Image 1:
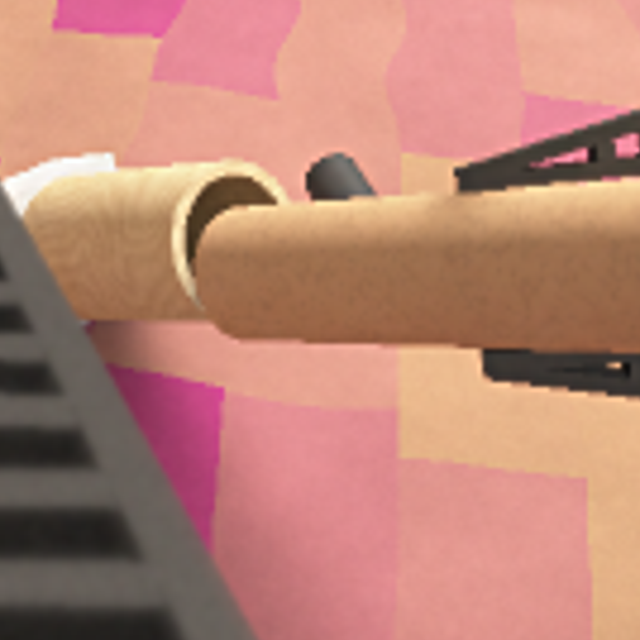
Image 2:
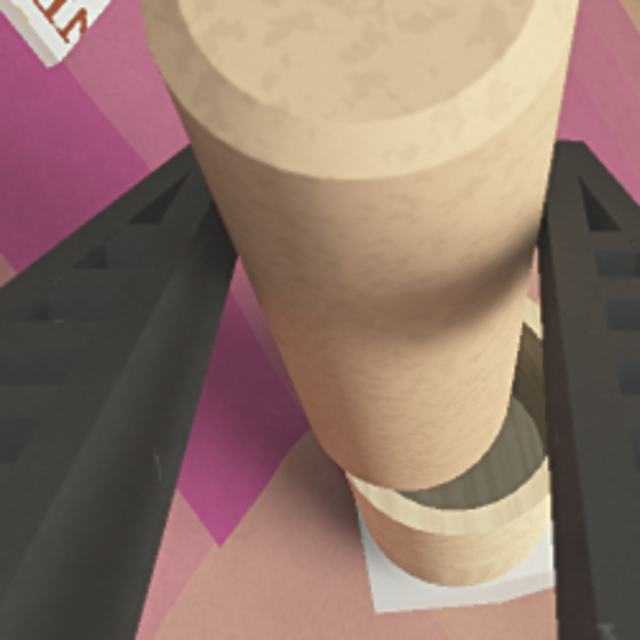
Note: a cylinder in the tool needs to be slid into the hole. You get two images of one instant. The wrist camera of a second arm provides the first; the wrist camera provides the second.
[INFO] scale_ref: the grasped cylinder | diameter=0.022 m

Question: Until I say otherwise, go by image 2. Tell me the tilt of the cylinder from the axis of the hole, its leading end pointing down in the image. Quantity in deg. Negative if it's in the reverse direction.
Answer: -0.7

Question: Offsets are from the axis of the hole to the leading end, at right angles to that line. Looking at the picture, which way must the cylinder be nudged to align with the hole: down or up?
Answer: Down

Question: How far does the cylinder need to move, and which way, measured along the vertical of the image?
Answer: 1.3 mm toward the bottom

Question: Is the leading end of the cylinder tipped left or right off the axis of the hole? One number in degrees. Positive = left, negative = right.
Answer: 0.5
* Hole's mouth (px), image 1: [237, 241]
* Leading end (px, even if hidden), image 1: [238, 273]
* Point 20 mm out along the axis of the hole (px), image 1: [316, 239]
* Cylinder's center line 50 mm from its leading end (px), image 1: [459, 269]
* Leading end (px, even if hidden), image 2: [408, 386]
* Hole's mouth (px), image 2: [456, 399]
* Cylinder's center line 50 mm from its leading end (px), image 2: [392, 247]
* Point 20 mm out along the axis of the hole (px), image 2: [455, 353]
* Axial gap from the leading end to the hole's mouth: 0.6 mm
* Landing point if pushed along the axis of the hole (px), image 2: [408, 387]
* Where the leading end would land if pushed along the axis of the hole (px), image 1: [235, 273]
